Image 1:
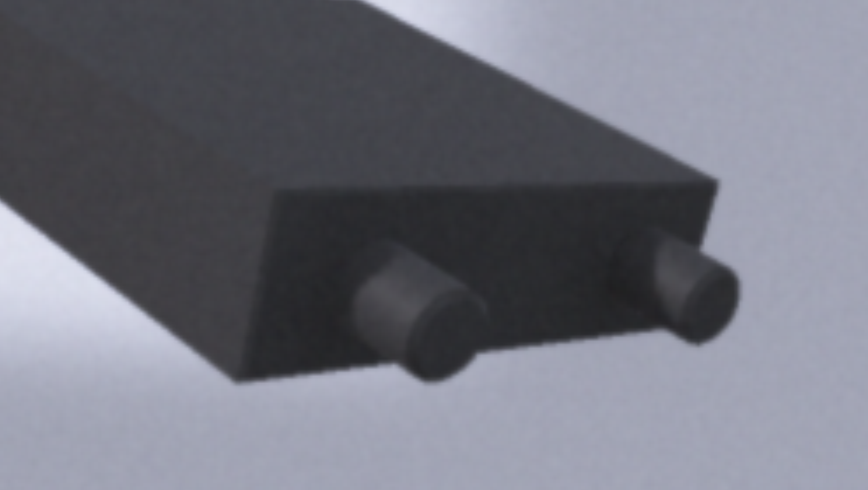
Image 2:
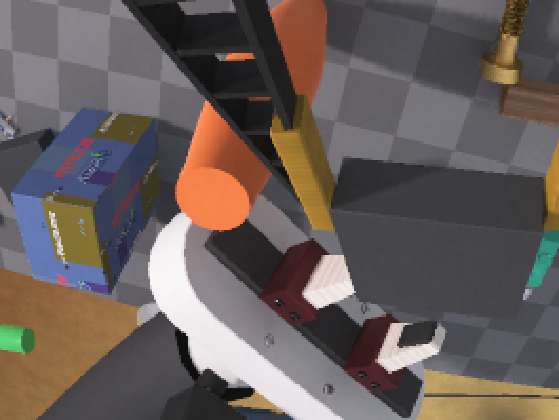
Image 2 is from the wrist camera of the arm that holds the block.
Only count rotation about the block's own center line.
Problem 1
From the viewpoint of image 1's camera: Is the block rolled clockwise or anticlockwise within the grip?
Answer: Anticlockwise
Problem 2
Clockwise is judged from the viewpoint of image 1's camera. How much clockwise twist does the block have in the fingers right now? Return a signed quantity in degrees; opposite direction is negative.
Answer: -7.3
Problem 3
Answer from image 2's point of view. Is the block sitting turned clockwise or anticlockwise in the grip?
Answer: Clockwise
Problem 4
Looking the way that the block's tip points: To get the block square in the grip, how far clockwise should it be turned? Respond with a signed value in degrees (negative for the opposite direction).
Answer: -7.3
